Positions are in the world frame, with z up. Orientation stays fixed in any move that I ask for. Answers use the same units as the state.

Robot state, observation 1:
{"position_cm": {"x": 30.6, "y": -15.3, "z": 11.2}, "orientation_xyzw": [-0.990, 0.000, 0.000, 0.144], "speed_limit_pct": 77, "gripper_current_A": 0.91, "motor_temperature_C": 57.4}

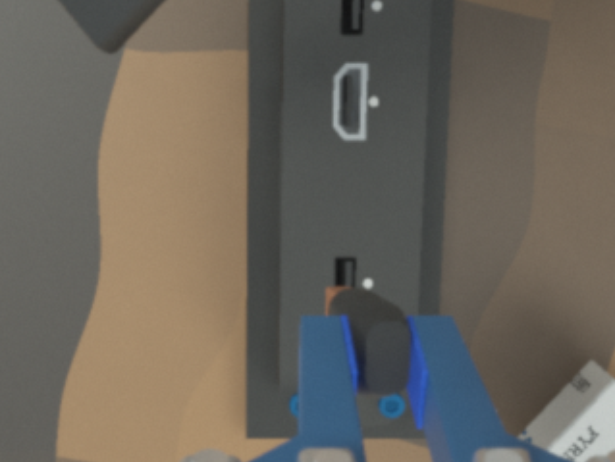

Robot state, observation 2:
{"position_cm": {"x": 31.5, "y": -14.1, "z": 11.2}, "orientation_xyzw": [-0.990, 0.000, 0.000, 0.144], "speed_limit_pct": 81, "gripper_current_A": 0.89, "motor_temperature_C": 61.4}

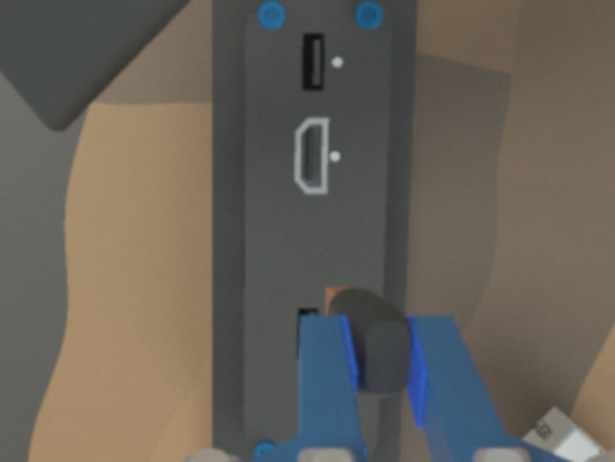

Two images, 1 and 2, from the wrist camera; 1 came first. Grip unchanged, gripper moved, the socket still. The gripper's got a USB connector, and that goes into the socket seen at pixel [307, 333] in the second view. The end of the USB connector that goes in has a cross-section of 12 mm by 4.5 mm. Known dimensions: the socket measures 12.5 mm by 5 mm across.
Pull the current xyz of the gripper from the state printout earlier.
{"x": 31.5, "y": -14.1, "z": 11.2}
